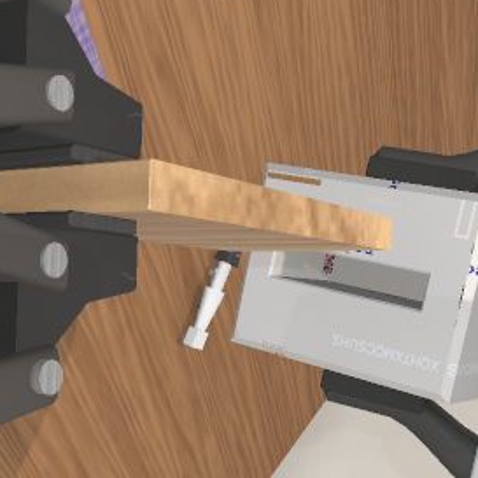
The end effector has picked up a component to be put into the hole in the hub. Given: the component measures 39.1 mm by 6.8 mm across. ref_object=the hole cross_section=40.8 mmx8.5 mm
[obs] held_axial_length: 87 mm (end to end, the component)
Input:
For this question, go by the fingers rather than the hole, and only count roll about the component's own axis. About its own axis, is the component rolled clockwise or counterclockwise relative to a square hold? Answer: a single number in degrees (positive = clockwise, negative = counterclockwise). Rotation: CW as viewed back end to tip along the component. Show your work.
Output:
Across its tip, its midline runs from (307, 251) to (308, 220)
Square in the fingers, that would run from (307, 251) to (308, 220)
So it's rolled about 0°
Final answer: 0

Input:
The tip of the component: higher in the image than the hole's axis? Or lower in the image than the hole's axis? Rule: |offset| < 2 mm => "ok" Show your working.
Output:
Tip at (307, 235), hole at (344, 274)
Gap along the axis ≈ 23.0 mm
Pushed straight in, it lands at (351, 243)
Its miss has a component of 31.7 px up in the image
Scale that way ≈ 4.1 px/mm
Offset = 31.7 / 4.1 = 7.7 mm
Final answer: higher

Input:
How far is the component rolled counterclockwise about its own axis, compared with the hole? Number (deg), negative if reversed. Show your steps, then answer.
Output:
Across its tip, its midline runs from (307, 251) to (308, 220)
Matched to the hole, that would run from (304, 250) to (310, 220)
So it's rolled about 11° counterclockwise
Final answer: 11

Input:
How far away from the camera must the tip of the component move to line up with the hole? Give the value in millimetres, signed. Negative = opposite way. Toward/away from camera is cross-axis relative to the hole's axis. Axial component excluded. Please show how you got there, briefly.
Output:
Tip at (307, 235), hole at (344, 274)
Gap along the axis ≈ 23.0 mm
Pushed straight in, it lands at (351, 243)
Its miss has a component of 1.1 px toward the camera
Scale that way ≈ 3.77 px/mm
Offset = 1.1 / 3.77 = 0.3 mm
Final answer: 0.3

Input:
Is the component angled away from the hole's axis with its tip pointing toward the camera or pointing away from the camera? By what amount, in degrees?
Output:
1° away

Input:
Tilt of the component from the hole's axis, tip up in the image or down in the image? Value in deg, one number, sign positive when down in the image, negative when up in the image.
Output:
0

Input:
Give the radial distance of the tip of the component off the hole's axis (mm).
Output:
7.7
